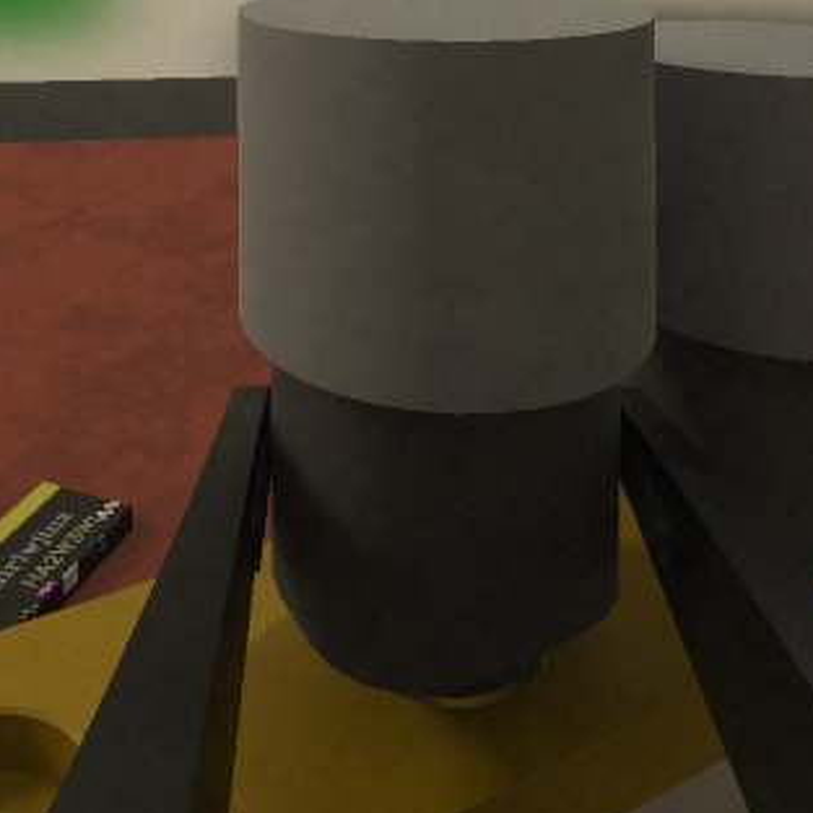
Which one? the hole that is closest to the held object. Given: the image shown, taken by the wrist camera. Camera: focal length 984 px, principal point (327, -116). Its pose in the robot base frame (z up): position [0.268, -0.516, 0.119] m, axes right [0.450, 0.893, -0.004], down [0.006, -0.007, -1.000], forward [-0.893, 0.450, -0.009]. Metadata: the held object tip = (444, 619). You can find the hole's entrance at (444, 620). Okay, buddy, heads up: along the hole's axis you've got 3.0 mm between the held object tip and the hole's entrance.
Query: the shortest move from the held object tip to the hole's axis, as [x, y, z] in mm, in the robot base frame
[-3.2, 2.1, 0.0]
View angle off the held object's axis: 53°
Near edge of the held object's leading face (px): (444, 697)
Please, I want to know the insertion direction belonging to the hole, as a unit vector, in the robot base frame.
[0.00, 0.00, -1.00]
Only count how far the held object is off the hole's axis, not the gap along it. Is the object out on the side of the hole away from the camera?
No
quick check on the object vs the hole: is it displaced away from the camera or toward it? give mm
toward the camera, 3.8 mm
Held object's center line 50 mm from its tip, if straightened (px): (443, 237)
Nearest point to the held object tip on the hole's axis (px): (444, 597)
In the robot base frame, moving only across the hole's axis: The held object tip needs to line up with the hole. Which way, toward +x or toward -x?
-x
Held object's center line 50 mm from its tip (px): (442, 237)
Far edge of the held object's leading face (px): (443, 553)
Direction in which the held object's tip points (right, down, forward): [0.01, 1.00, 0.01]
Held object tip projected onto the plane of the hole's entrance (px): (444, 641)
